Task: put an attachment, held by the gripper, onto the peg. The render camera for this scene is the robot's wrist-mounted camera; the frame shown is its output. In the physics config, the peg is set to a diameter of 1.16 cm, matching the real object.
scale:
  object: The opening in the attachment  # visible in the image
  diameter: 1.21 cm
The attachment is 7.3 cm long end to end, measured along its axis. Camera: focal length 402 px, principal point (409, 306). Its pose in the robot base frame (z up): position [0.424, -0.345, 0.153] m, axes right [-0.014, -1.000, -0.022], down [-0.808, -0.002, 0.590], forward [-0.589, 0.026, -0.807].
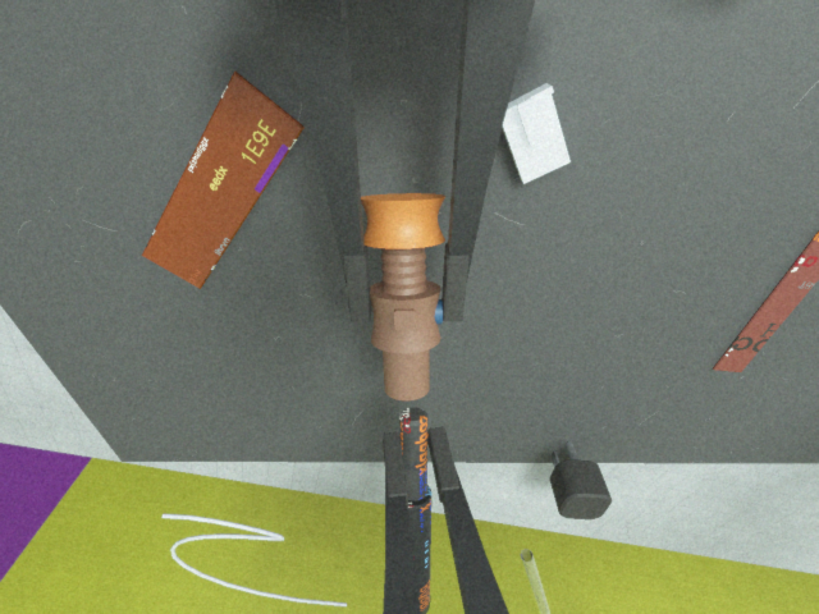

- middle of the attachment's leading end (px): (407, 388)
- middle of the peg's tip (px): (413, 413)
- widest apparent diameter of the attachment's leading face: 45 px
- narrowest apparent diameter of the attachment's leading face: 24 px
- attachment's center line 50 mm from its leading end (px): (403, 263)
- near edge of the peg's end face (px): (413, 421)
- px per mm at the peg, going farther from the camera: 1.6
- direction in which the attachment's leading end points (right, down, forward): [0.02, 0.94, 0.34]
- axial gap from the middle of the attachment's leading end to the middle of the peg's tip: 0.0119 m
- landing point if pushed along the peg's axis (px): (407, 413)
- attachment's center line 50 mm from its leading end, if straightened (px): (405, 265)
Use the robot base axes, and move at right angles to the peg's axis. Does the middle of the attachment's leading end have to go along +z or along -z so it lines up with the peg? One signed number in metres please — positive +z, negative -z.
0.0000
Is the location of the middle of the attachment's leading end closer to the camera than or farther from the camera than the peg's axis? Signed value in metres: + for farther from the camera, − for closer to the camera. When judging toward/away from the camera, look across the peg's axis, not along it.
0.0001
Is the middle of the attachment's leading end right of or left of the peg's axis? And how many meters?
left, 0.0026 m
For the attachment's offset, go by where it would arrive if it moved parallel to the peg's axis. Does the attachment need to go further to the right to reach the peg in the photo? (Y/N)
Y
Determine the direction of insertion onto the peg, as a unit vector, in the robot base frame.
[-0.97, 0.00, 0.24]
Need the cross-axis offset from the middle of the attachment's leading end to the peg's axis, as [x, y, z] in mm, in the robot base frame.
[0.0, -2.6, 0.0]
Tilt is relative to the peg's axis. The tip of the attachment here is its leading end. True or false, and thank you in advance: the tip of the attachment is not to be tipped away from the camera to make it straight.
False
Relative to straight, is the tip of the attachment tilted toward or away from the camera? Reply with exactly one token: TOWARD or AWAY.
TOWARD
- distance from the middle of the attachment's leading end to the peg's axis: 0.0026 m
